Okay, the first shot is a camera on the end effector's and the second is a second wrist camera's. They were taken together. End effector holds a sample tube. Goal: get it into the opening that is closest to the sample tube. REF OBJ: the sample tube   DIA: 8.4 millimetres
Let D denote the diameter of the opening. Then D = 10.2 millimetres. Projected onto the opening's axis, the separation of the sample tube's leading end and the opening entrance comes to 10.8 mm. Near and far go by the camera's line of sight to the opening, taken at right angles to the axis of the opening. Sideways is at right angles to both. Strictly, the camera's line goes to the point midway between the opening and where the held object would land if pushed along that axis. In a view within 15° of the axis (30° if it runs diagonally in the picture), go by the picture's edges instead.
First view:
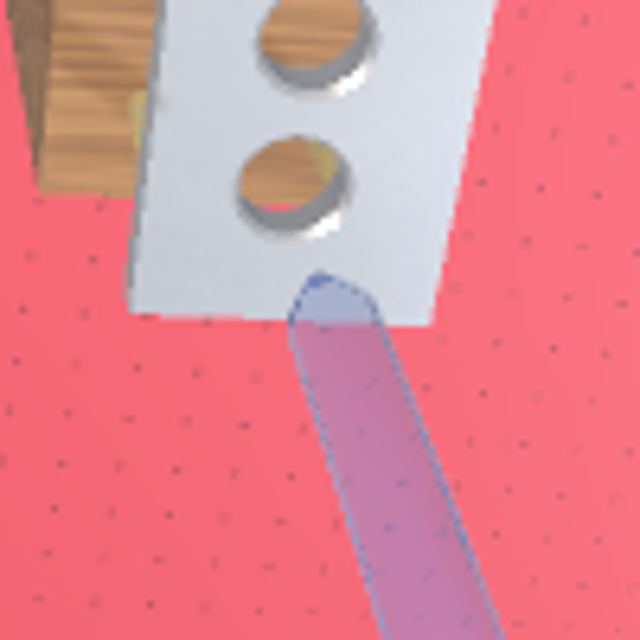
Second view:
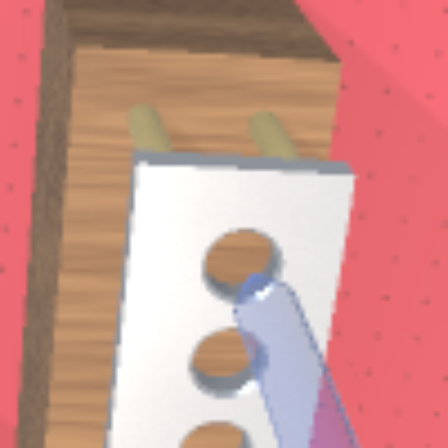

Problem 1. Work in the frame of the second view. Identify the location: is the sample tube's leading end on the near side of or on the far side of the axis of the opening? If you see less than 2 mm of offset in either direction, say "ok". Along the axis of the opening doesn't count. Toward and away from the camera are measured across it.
Near side
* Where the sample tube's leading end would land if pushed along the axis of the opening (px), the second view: (239, 244)
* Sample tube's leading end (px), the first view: (317, 282)
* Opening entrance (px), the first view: (293, 190)
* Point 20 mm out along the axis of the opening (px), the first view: (334, 305)
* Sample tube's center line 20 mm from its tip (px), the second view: (286, 361)
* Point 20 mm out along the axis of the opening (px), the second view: (271, 336)
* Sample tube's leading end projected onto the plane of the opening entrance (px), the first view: (296, 221)
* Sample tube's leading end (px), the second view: (254, 279)
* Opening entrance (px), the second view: (242, 266)

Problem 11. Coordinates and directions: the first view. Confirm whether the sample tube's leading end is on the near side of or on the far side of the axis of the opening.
Far side

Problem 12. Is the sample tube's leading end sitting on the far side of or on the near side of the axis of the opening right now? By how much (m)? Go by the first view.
Far side, 0.0033 m
